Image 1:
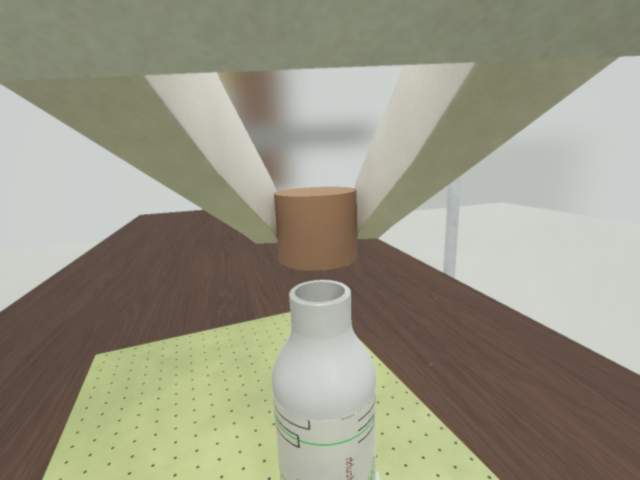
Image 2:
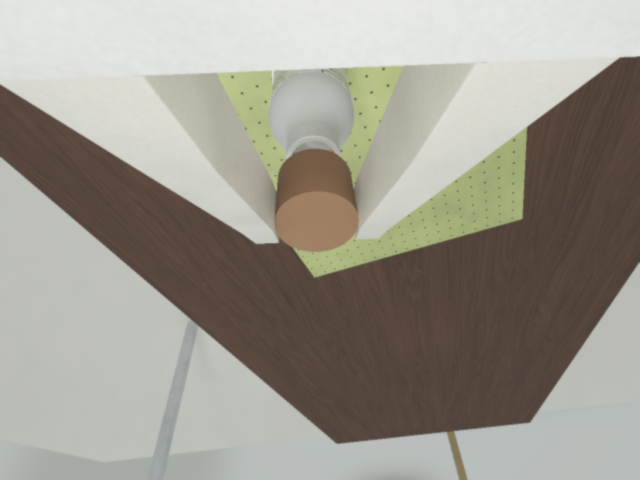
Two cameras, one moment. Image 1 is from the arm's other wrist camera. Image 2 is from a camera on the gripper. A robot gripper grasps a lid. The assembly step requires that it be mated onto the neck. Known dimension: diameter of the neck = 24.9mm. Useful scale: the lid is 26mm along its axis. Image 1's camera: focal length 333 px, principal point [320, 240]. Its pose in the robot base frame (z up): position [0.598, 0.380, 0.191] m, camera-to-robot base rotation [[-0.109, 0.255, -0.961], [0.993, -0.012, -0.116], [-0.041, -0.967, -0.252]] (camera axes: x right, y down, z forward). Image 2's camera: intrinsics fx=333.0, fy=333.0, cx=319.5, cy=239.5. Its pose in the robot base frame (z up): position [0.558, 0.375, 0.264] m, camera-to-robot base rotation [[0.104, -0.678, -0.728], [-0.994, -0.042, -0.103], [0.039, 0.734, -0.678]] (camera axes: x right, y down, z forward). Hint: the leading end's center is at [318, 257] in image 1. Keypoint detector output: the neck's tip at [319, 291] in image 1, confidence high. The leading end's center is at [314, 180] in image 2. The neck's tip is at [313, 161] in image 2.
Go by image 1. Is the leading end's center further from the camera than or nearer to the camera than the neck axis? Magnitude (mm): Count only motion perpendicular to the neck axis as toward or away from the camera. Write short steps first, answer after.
Image 1: leading end at [318, 257], neck at [319, 291]
Image 2: leading end at [314, 180], neck at [313, 161]
Let g be the gap along the axis, d the offset away from image 1's camera, and s the offset to the right in image 1
s ≈ 0.0 mm
In image 1 it looks 13.0 mm out along the axis: 0.92 g + 0.4 d = 13.0
In image 2 it looks 7.8 mm out along the axis: 0.56 g + 0.83 d = 7.8
Solving: g = 14.2 mm, d = -0.2 mm
Answer: nearer, 0.2 mm
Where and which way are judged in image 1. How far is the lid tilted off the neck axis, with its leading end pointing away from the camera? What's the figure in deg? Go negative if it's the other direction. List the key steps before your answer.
If it were straight, the lid would be seen about 72° from end-on
It's seen about 72° from end-on
Its rear end leans 72 - 72 = 0°
Answer: 0
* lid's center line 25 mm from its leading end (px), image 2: [316, 222]
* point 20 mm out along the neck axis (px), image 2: [315, 189]
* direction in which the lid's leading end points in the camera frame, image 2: [-0.04, -0.73, 0.68]
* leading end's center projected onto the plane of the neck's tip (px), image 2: [313, 160]
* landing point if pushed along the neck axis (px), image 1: [319, 291]
